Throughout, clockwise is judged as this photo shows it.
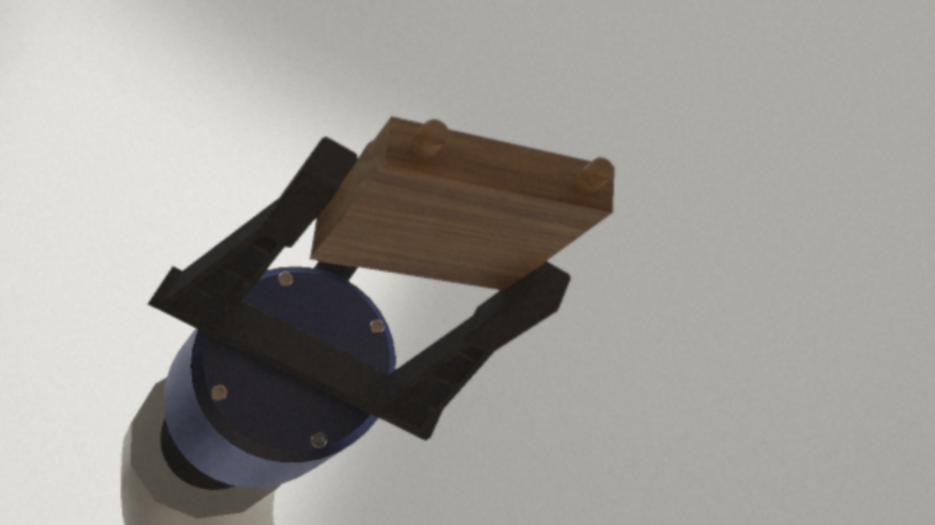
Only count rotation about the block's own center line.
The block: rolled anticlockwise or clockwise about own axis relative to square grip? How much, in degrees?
19 degrees anticlockwise
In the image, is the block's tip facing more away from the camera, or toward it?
toward
